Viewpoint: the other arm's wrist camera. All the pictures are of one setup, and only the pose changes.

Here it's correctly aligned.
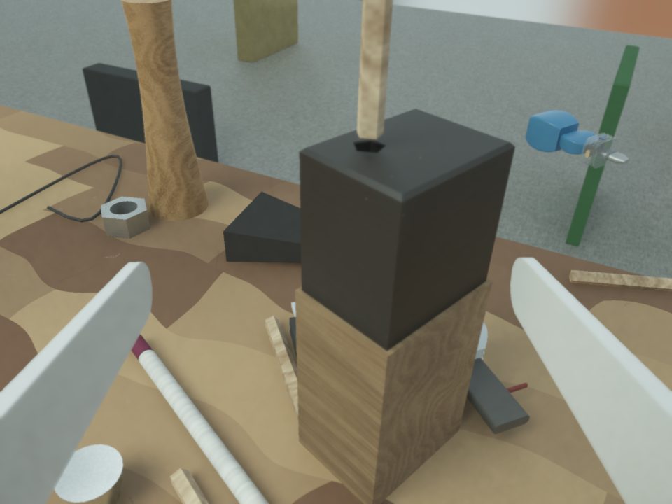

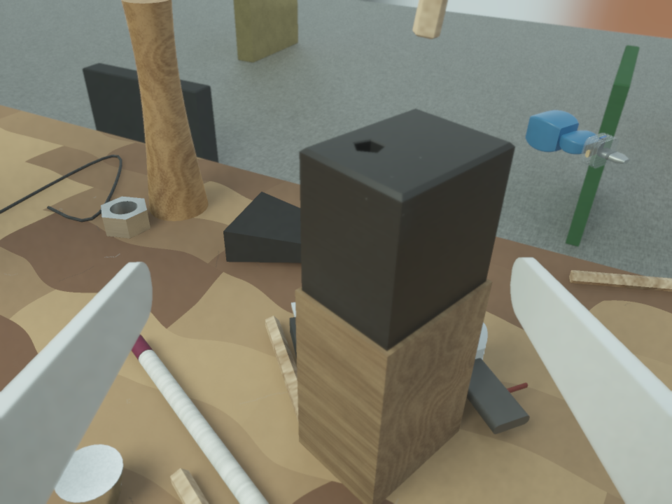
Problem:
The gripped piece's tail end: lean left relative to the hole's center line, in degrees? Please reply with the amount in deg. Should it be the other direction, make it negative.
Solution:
-7
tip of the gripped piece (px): (425, 35)
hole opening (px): (368, 146)
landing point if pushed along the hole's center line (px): (414, 134)
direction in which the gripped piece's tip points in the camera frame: [-0.15, 0.82, 0.55]

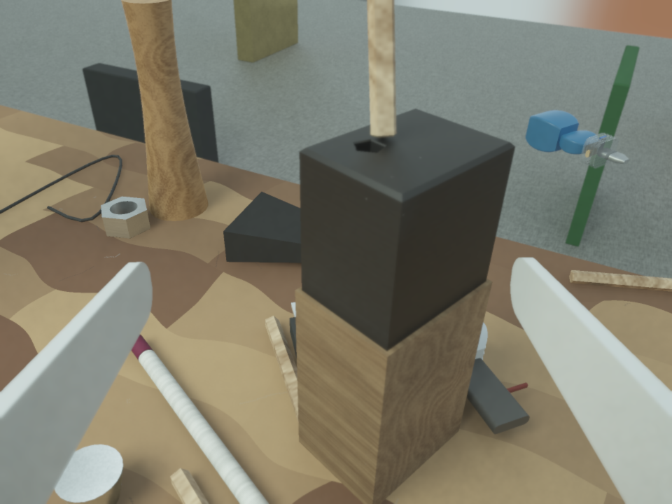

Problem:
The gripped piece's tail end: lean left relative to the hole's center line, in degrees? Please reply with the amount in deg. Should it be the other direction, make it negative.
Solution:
5
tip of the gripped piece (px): (384, 136)
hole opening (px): (368, 146)
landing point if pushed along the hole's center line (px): (383, 140)
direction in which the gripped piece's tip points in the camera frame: [0.05, 0.96, 0.29]

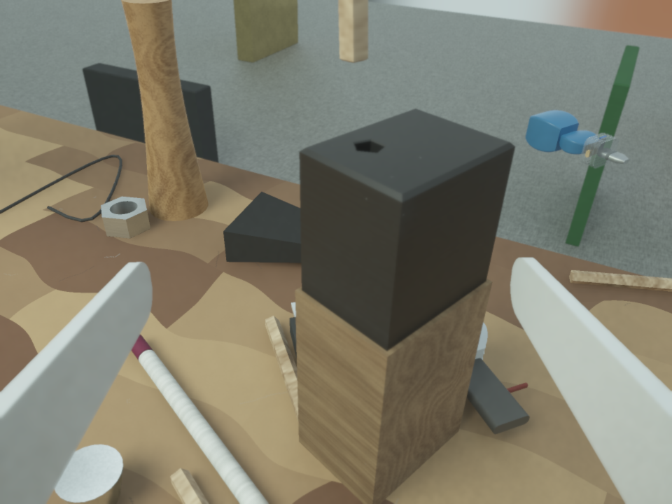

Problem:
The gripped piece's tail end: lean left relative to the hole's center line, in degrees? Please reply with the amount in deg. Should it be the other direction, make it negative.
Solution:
3
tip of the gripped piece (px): (354, 58)
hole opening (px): (368, 146)
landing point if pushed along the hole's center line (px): (351, 138)
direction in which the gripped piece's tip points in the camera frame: [0.03, 0.80, 0.60]
